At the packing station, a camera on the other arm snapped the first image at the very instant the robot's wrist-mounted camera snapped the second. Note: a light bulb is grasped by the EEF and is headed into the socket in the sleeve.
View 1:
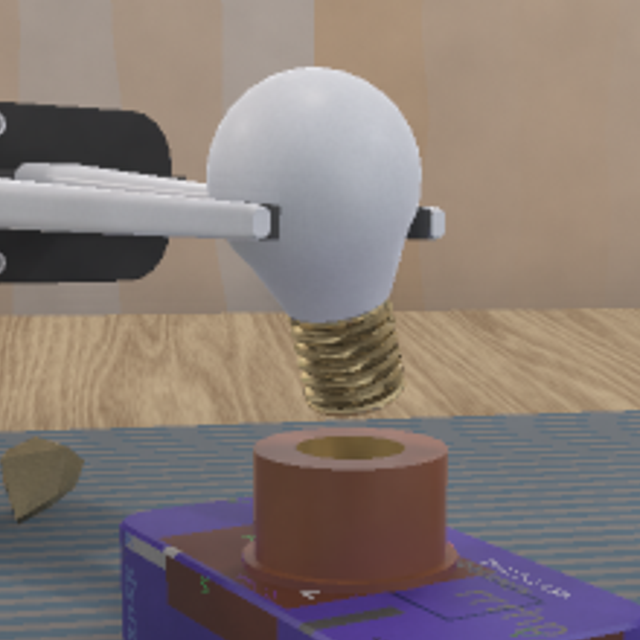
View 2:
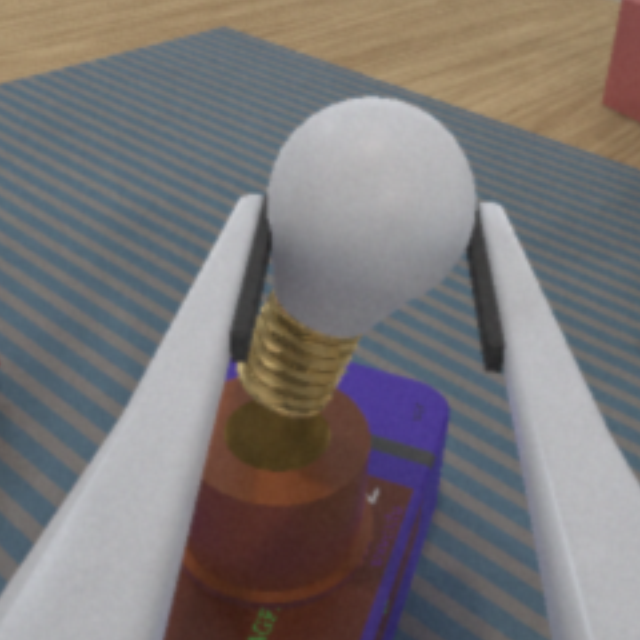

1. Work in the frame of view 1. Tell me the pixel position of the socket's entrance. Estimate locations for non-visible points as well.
[350, 447]

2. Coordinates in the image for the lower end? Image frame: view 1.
[356, 393]

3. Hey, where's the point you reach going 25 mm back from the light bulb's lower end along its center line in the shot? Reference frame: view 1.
[328, 251]

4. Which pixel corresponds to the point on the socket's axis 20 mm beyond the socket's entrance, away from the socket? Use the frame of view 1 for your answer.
[351, 325]

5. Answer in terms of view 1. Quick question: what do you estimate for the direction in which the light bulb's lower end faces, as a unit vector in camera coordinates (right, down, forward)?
[0.18, 0.84, 0.51]

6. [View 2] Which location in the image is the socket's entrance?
[277, 432]

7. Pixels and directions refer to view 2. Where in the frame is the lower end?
[281, 383]

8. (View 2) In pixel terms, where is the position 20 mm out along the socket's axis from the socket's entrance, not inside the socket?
[284, 333]

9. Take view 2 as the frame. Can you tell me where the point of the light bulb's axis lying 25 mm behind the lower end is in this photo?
[341, 262]

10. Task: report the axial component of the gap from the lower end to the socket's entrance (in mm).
9.1 mm

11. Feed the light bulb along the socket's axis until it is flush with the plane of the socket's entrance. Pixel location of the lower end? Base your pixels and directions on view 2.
[278, 427]

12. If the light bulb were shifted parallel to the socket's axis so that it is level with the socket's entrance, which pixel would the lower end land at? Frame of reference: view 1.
[355, 448]

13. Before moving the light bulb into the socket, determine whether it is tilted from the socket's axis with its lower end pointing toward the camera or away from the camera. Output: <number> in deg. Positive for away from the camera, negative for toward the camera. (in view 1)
16.1

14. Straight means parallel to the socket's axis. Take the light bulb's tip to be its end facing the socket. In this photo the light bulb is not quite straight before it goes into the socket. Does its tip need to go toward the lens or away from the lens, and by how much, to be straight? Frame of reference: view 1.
Toward the lens, 16.1°

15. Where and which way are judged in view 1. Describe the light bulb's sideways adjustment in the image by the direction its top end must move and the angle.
Right, 10.4°

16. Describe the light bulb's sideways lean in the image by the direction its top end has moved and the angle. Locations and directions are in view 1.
Left, 10.4°

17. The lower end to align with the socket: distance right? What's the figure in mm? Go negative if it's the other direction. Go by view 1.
-0.8

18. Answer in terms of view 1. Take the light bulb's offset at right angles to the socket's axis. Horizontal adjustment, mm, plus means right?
-0.8 mm

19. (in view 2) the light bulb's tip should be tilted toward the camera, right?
no

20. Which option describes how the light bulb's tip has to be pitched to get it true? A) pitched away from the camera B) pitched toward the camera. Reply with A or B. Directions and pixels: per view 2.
A

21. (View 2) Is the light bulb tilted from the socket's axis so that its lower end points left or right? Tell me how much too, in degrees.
Left, 19.0 deg

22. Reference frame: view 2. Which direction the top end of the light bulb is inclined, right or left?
It is inclined to the right.
